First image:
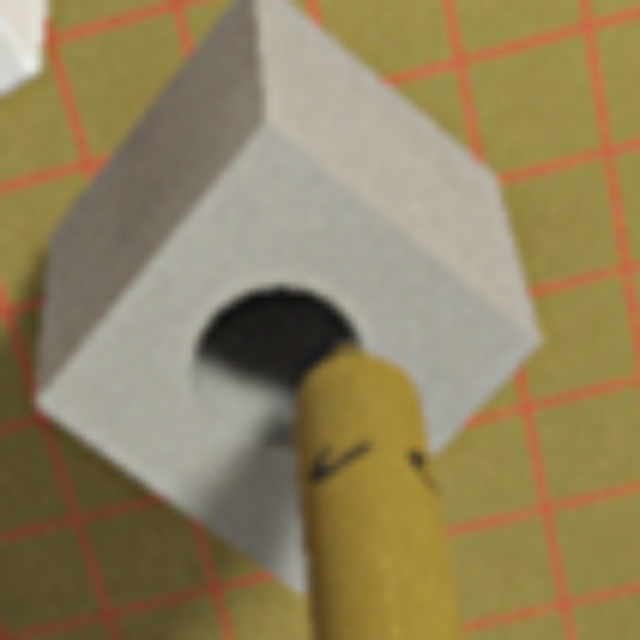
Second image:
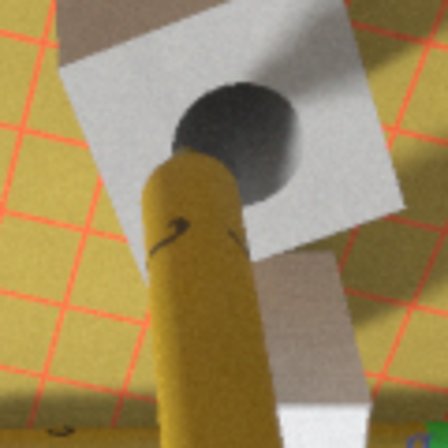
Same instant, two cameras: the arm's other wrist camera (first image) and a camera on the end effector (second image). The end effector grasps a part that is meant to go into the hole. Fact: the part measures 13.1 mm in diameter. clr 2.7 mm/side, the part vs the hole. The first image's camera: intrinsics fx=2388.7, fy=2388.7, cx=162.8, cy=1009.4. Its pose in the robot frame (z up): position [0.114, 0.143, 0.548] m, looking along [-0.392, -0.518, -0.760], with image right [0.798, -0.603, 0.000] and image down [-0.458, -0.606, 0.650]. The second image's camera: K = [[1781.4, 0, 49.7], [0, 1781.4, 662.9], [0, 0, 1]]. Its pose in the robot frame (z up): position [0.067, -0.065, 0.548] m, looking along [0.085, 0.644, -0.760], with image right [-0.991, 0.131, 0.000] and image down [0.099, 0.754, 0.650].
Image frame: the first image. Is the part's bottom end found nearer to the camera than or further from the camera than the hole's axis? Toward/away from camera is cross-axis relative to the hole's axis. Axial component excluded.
Nearer
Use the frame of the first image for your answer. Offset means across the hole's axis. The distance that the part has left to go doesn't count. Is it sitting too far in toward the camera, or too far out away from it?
Too far in toward the camera
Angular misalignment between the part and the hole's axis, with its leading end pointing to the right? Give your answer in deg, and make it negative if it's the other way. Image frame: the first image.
0
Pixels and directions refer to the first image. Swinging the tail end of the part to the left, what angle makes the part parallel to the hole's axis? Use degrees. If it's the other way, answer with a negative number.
0
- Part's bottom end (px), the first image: (347, 343)
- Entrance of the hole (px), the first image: (278, 368)
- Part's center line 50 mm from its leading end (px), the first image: (379, 588)
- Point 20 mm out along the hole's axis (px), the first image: (285, 457)
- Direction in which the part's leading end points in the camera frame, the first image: [0.00, -0.65, 0.76]
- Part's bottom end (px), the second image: (182, 147)
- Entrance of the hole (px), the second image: (238, 146)
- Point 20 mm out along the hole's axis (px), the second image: (250, 211)
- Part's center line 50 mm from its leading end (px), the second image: (206, 328)
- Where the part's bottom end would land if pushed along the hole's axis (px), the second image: (182, 143)
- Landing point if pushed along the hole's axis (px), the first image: (346, 337)
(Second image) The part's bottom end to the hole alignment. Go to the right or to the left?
Right
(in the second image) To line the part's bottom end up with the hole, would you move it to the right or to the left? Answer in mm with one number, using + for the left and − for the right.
-7.6
